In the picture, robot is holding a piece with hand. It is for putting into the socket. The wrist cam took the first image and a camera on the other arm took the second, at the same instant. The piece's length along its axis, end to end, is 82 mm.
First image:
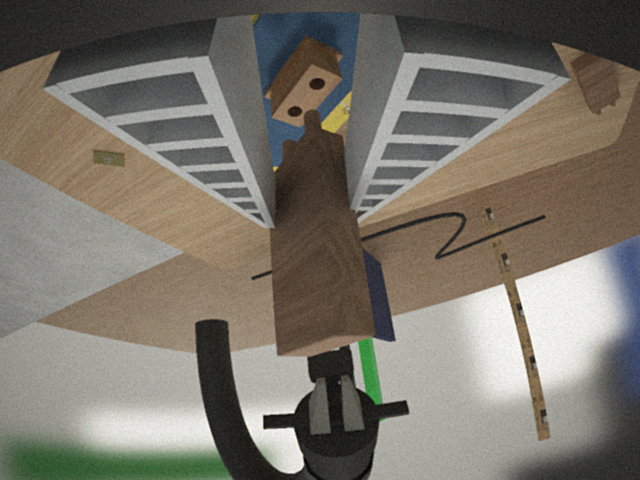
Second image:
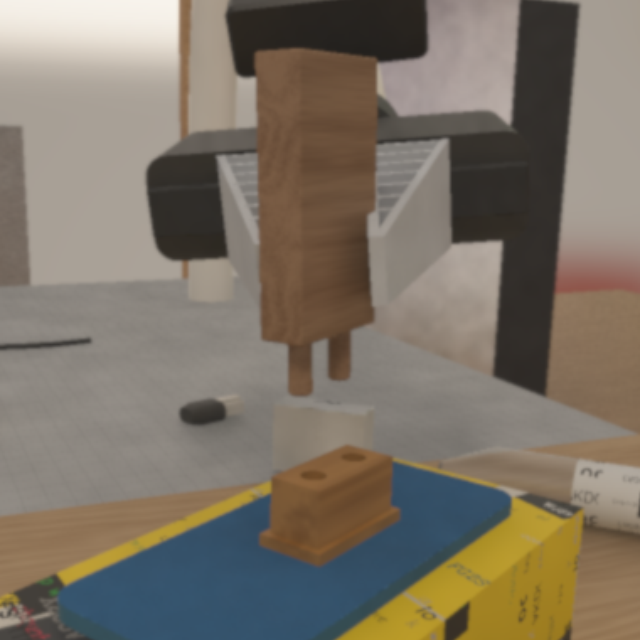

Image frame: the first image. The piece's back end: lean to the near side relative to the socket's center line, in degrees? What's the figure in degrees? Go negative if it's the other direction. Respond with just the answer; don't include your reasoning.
0
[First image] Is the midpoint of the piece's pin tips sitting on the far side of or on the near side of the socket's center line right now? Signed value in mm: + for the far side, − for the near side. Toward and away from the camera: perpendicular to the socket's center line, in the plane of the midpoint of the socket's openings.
-2.8
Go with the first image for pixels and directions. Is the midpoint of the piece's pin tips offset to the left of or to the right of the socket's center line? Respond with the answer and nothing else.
left
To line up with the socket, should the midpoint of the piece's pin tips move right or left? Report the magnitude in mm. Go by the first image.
4.1 mm right
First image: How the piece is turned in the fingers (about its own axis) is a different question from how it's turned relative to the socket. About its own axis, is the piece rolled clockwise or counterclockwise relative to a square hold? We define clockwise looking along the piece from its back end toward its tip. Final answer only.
clockwise
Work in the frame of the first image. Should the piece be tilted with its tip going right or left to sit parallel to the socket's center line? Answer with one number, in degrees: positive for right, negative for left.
-2
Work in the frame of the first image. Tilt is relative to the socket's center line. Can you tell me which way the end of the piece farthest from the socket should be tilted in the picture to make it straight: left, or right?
Right
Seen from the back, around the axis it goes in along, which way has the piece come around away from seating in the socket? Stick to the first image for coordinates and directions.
Counterclockwise
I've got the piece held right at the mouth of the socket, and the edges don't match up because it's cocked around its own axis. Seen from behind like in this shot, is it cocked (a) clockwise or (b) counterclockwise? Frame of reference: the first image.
b
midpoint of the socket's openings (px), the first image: (305, 98)
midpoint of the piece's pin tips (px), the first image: (299, 129)
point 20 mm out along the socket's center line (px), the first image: (310, 130)
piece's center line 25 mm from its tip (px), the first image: (304, 181)
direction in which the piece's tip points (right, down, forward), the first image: [-0.10, -0.90, 0.43]
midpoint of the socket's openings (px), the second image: (334, 466)
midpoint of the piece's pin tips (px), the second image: (320, 386)
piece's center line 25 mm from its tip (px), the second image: (320, 291)
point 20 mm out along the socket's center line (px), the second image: (336, 393)
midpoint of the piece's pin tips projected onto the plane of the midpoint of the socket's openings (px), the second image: (318, 462)
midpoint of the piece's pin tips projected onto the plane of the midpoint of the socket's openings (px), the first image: (295, 94)
